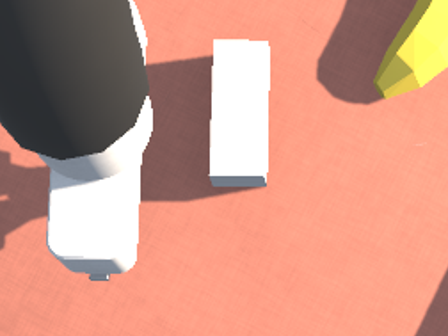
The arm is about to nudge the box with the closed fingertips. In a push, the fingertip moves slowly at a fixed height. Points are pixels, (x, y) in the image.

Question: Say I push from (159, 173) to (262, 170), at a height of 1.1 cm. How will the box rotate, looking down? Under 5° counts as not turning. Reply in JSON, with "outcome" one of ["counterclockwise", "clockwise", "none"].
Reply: {"outcome": "counterclockwise"}
